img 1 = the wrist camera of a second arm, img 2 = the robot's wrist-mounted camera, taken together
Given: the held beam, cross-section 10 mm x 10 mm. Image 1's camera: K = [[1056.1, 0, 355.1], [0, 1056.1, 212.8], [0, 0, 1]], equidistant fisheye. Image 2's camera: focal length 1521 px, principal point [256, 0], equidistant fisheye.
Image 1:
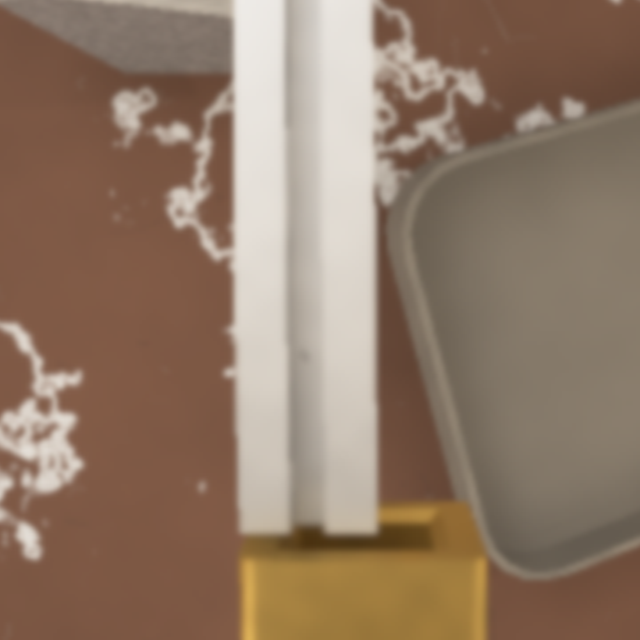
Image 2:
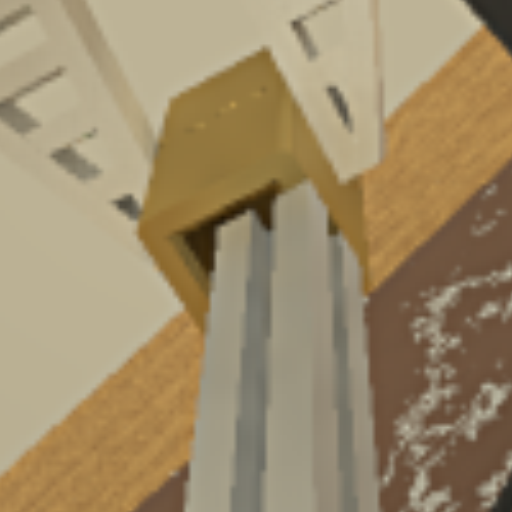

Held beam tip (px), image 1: [311, 516]
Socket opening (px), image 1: [363, 528]
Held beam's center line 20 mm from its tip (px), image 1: [308, 258]
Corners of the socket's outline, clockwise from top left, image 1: [300, 511], [428, 511], [436, 546], [290, 547]
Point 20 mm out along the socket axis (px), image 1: [362, 271]
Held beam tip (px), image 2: [289, 244]
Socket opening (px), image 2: [254, 259]
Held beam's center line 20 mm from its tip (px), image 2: [288, 341]
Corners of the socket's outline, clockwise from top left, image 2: [180, 240], [273, 191], [327, 277], [235, 323]
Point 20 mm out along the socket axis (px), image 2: [247, 356]
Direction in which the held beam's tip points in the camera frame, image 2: [0.03, -0.26, 0.96]
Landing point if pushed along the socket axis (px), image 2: [289, 240]
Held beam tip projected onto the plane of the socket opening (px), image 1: [312, 528]
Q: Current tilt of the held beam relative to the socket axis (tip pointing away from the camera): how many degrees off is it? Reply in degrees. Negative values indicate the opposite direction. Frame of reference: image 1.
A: 0
